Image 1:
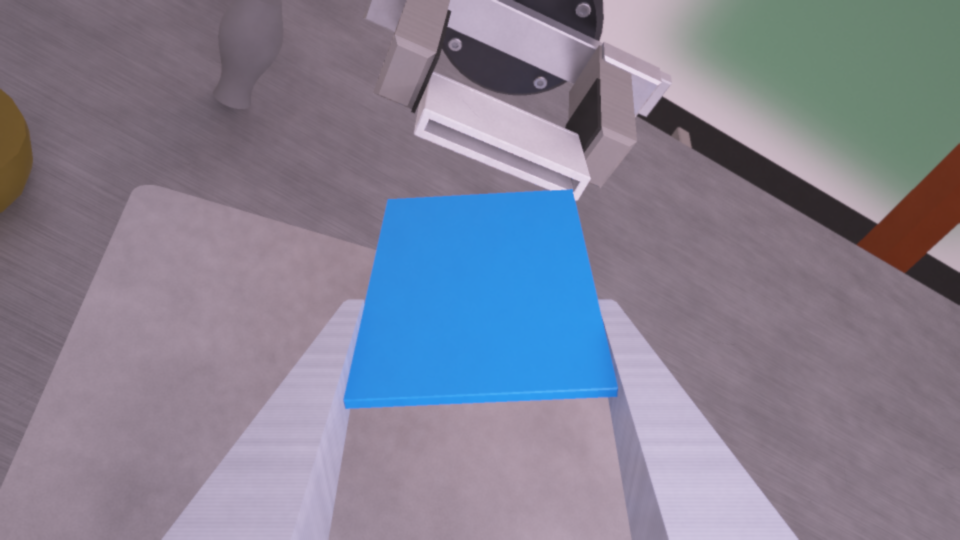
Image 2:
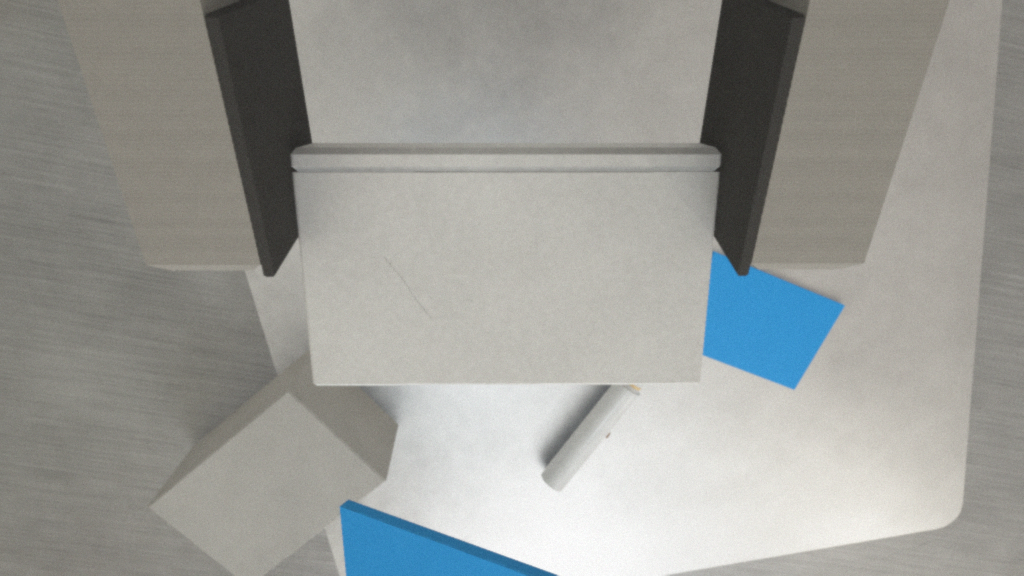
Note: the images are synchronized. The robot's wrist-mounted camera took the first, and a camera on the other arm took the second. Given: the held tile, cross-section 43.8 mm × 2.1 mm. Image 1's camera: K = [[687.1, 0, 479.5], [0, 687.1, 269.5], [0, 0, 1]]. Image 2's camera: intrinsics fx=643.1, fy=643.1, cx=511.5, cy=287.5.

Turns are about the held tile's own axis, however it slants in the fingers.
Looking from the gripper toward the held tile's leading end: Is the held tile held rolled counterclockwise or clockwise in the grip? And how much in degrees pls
Counterclockwise, 4°

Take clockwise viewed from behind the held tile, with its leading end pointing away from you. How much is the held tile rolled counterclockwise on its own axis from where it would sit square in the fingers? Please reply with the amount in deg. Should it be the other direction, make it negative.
4

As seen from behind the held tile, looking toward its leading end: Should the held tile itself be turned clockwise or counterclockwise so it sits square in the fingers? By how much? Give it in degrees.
Clockwise, 4°

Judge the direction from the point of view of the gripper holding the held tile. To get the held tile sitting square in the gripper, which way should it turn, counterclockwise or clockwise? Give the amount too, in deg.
Clockwise, 4°
